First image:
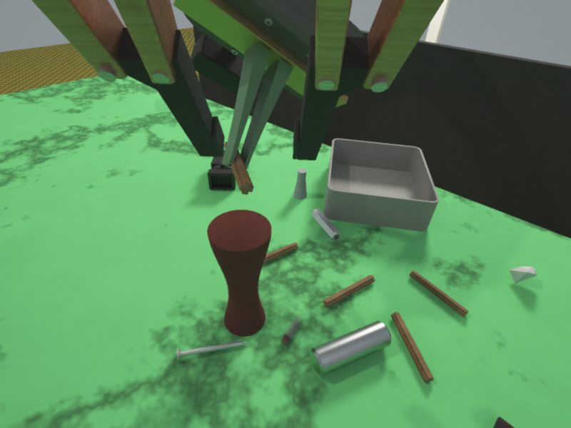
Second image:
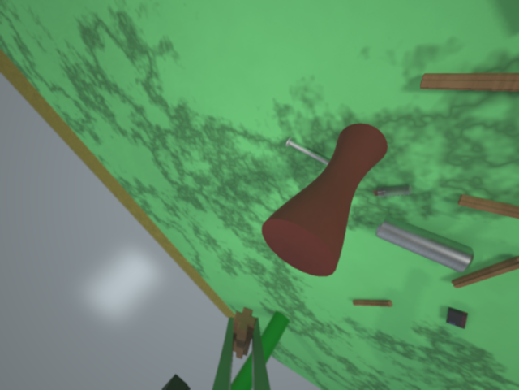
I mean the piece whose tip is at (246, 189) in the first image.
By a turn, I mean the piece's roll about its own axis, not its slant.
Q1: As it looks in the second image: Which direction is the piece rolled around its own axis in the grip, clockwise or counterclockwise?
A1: Clockwise
